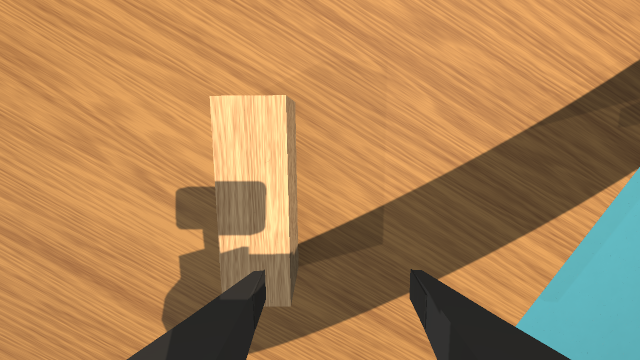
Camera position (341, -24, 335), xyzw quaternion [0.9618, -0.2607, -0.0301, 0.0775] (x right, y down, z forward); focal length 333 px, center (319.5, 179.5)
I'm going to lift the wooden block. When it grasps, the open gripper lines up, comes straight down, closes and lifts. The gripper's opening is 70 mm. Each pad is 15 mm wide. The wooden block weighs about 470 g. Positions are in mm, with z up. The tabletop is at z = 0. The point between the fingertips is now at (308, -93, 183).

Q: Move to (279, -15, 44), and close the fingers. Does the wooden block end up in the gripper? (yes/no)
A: yes

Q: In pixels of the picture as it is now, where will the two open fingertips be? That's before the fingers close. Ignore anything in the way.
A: (219, 151) and (298, 150)

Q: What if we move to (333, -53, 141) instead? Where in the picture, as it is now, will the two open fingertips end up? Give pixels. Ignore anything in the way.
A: (278, 175) and (397, 174)

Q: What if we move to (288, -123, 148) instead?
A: (274, 311) and (389, 310)

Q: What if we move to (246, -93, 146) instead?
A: (192, 301) and (305, 301)

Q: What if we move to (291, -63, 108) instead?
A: (242, 209) and (341, 208)
